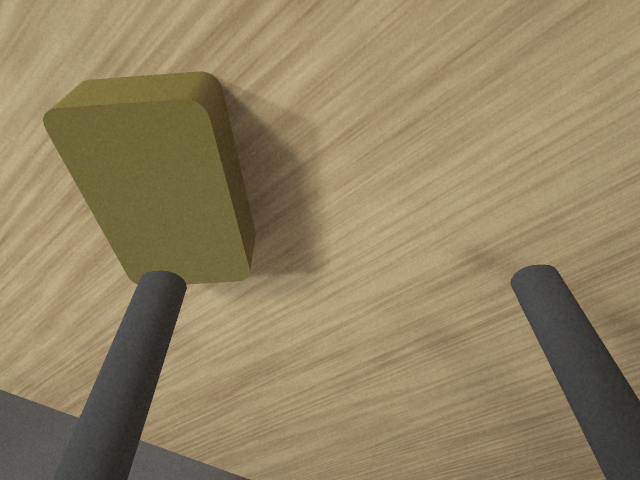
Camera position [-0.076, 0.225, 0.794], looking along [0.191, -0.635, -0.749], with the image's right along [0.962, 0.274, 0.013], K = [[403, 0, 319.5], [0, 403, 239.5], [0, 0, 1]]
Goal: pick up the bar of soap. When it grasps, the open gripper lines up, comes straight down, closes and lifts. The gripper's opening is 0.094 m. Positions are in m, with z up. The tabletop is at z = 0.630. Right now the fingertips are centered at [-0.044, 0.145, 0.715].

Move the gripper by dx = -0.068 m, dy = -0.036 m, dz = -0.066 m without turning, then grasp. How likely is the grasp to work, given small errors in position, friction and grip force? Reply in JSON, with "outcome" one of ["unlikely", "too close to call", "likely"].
{"outcome": "likely"}

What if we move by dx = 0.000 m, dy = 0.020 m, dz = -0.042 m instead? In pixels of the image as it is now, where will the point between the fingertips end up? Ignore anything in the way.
[360, 148]

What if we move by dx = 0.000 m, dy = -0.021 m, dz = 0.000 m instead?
[328, 323]

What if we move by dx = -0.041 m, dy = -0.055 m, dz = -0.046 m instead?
[213, 269]
